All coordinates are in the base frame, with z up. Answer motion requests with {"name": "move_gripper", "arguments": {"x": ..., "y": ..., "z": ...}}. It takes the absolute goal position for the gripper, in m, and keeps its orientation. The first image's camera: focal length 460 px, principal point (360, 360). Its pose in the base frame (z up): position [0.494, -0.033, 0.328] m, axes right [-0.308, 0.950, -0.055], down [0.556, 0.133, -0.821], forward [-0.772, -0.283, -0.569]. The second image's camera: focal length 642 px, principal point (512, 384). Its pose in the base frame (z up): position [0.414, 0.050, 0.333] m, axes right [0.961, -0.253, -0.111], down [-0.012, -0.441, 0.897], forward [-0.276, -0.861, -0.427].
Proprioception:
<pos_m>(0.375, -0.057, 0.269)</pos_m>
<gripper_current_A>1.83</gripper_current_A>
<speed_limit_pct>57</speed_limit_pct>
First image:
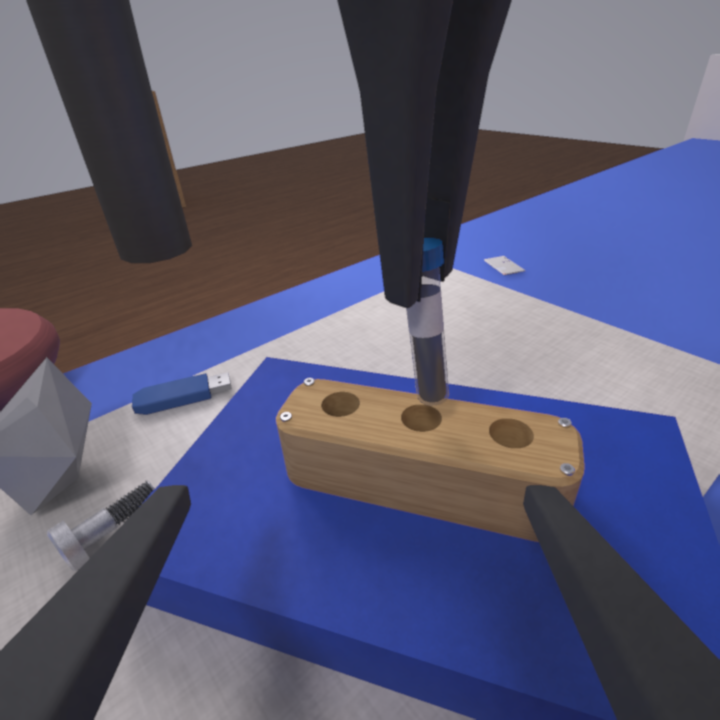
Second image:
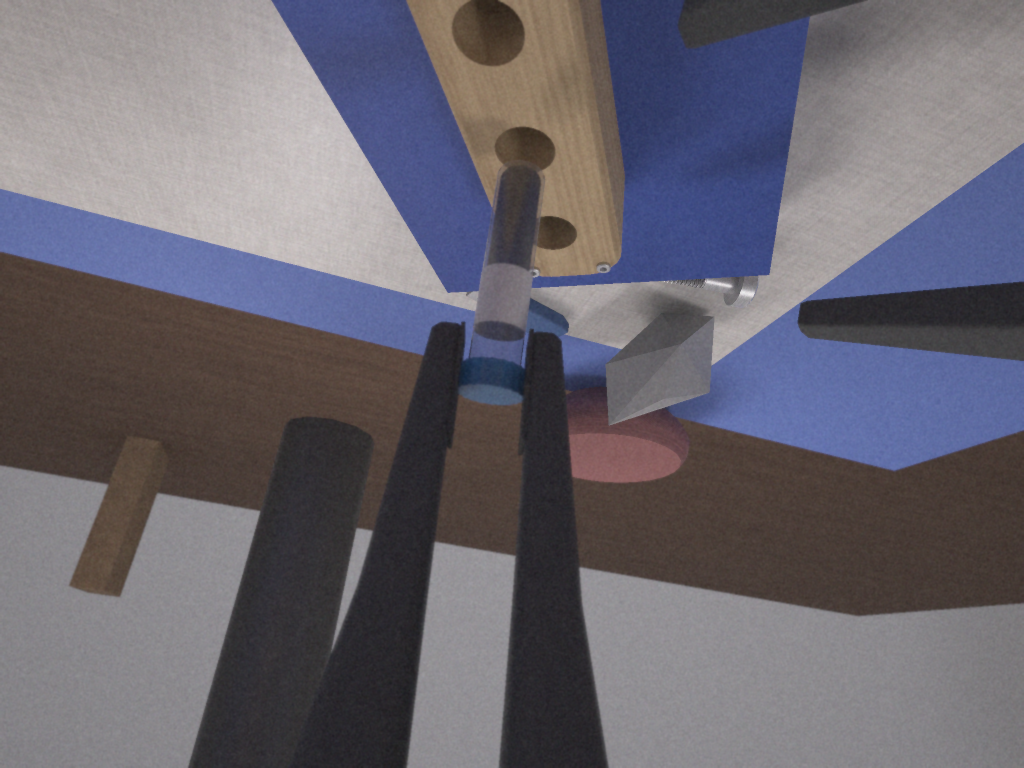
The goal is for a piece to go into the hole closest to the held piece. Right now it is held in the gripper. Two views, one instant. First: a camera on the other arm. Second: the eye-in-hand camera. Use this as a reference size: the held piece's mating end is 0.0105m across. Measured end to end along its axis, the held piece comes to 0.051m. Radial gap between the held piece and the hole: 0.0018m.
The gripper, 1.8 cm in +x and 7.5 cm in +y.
{"name": "move_gripper", "arguments": {"x": 0.393, "y": 0.018, "z": 0.269}}
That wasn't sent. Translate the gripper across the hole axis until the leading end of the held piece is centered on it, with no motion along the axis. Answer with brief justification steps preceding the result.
Now at (0.375, -0.057, 0.269)
Move by (-0.001, -0.004, 0.000)
x: 0.375 - 0.001 = 0.374
y: -0.057 - 0.004 = -0.061
z: 0.269 + 0.000 = 0.269
Answer: {"name": "move_gripper", "arguments": {"x": 0.374, "y": -0.061, "z": 0.269}}
